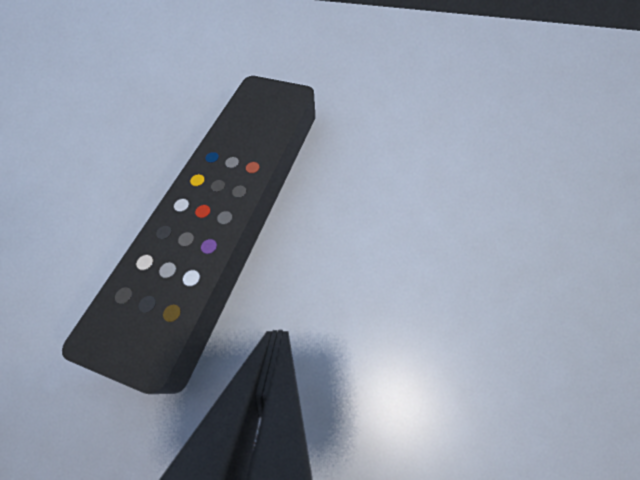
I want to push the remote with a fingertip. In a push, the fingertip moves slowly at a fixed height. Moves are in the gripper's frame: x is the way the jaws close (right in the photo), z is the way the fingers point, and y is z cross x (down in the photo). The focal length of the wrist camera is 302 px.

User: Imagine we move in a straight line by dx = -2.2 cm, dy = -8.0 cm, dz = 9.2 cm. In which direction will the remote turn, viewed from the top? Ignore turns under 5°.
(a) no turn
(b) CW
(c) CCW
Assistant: c

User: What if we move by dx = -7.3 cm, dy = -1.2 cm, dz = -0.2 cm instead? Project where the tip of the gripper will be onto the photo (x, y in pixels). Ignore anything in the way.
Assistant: [90, 319]

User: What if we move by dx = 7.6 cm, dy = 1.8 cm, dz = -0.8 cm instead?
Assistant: [471, 387]

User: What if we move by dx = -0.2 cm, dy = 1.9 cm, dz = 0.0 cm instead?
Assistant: [278, 373]

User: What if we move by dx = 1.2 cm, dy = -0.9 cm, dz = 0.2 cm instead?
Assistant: [307, 316]
